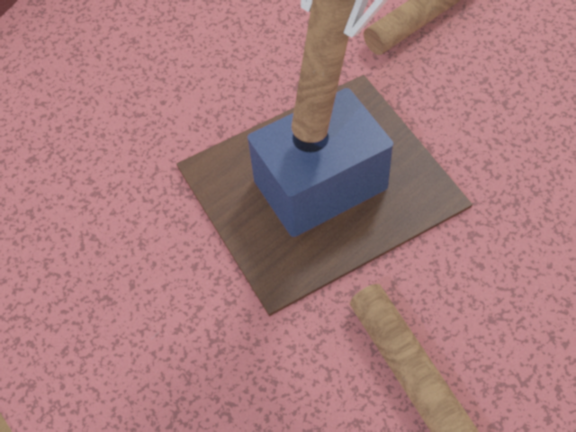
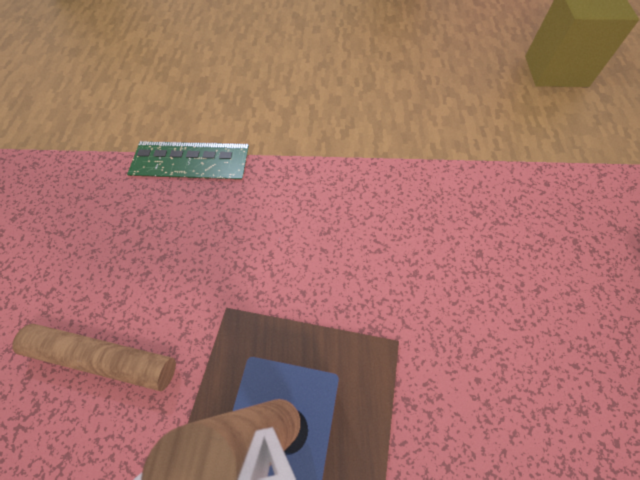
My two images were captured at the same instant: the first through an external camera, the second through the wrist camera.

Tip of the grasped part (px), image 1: (309, 127)
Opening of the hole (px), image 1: (310, 137)
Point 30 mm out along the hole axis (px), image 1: (309, 102)
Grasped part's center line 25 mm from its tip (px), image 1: (316, 95)
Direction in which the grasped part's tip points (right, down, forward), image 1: [-0.11, 0.56, 0.82]
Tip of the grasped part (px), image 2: (278, 423)
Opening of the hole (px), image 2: (287, 430)
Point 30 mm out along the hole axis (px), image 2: (279, 428)
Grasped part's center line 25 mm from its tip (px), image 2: (265, 430)
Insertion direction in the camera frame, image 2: [0.02, 0.48, 0.88]
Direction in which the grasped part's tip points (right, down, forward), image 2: [0.08, 0.35, 0.93]
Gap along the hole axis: 13.4 mm
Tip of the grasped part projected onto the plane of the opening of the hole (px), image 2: (281, 424)
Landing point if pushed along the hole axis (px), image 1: (310, 143)
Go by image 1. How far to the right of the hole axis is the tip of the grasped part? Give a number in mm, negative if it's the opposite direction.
-0.3
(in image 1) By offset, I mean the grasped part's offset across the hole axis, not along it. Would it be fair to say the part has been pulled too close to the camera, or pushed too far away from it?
pulled
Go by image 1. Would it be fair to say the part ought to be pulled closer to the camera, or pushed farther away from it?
pushed
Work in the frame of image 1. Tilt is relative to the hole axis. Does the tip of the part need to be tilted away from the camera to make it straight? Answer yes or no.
yes
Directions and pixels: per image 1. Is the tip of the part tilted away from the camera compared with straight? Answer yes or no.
no
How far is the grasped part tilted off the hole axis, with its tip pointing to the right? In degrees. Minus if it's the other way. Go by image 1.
-9
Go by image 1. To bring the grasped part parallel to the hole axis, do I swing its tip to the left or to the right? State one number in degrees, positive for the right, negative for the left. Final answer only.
9
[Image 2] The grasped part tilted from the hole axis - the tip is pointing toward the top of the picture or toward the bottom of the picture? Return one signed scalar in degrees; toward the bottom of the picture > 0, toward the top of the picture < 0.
-8
